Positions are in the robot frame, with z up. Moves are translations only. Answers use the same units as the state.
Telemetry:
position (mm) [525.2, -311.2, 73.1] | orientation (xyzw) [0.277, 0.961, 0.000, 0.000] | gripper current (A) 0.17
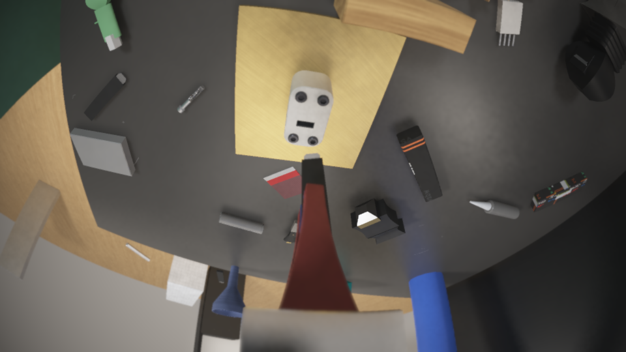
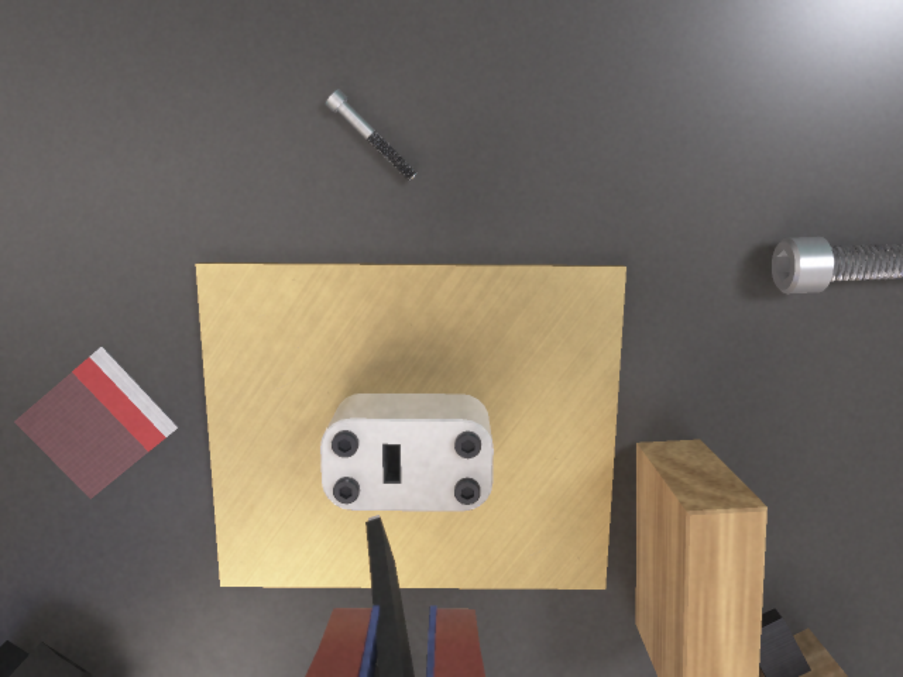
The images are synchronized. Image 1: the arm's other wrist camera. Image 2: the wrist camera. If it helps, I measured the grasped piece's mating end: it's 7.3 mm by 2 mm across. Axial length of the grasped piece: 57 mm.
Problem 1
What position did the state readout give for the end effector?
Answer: [525.2, -311.2, 73.1]
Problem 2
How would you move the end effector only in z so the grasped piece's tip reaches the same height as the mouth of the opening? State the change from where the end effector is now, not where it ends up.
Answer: [0.0, 0.0, -21.3]
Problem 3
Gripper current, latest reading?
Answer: 0.17 A
